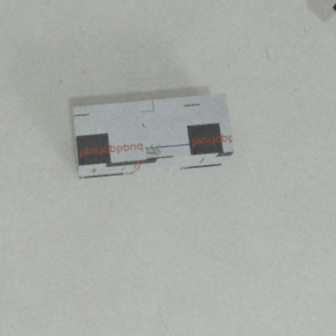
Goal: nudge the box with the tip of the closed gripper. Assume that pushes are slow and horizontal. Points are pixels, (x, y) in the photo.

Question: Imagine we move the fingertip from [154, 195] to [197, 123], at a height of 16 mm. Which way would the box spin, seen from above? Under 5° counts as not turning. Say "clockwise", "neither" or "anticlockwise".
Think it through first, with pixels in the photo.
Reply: In the photo, it goes mostly up.
The center of mass is at [149, 137].
The push's line passes right of the center of mass.
Pushing up, right of the center of mass, turns it counterclockwise.
Answer: anticlockwise
